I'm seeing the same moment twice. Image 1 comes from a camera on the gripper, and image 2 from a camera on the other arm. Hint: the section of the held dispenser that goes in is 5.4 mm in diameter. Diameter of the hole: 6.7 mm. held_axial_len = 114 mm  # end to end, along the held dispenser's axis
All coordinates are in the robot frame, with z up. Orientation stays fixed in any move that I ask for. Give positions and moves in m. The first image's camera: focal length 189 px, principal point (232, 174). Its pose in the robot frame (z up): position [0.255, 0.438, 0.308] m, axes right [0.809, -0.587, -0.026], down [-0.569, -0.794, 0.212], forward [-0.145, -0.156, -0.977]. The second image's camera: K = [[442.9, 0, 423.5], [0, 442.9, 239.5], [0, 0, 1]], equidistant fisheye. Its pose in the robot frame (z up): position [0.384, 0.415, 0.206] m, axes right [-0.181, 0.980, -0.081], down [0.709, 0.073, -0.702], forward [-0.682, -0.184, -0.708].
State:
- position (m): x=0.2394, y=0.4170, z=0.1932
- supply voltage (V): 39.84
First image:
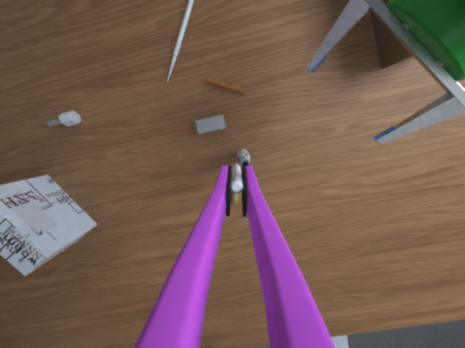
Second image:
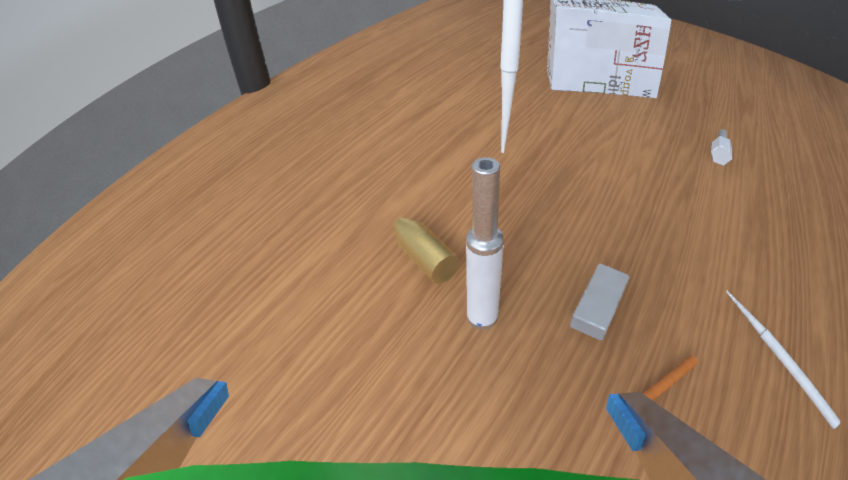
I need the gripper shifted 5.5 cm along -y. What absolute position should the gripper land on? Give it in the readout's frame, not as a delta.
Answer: x=0.2394, y=0.3620, z=0.1932
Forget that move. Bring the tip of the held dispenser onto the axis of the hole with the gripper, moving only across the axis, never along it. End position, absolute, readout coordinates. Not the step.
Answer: x=0.2466, y=0.4108, z=0.1932
